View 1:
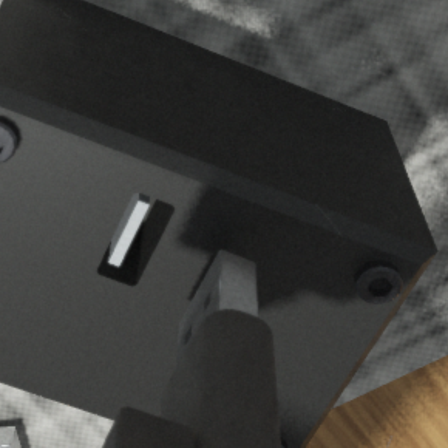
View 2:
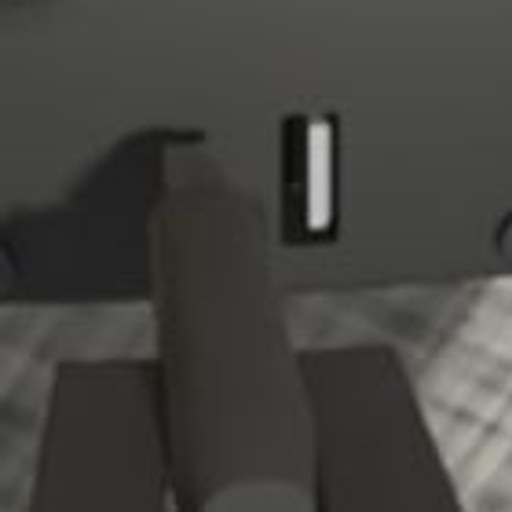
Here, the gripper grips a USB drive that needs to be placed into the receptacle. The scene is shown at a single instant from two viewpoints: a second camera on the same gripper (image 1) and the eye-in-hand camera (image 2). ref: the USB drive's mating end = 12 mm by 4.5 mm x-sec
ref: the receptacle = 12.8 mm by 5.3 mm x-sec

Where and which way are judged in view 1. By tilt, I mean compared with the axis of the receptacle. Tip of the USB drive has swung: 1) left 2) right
2
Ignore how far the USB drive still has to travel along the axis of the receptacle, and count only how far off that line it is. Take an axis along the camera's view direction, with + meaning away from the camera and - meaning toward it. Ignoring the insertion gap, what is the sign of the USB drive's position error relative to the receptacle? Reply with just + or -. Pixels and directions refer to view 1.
+
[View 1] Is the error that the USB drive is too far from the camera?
Yes
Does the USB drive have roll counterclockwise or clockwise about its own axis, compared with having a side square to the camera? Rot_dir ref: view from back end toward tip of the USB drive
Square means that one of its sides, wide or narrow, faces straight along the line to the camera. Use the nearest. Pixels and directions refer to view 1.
clockwise
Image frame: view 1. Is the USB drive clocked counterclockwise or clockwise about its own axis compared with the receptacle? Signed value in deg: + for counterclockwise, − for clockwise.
0
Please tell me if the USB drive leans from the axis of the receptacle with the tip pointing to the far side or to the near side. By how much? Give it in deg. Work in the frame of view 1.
1° to the far side
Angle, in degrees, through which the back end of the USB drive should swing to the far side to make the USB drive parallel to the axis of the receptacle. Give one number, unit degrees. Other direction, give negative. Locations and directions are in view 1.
1
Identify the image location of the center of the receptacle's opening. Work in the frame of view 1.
(135, 240)
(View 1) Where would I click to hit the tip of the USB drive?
(216, 293)
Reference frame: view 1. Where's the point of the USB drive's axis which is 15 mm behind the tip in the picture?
(215, 387)
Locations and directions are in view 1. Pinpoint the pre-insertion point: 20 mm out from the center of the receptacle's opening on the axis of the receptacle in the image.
(124, 359)
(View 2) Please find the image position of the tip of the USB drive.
(191, 208)
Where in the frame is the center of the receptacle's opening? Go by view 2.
(310, 181)
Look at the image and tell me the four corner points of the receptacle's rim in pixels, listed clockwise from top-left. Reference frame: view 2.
(279, 114), (340, 111), (339, 244), (280, 248)
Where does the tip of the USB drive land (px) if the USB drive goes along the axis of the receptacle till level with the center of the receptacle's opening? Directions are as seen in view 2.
(189, 186)
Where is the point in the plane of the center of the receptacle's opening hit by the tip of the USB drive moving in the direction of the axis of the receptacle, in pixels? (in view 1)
(215, 270)
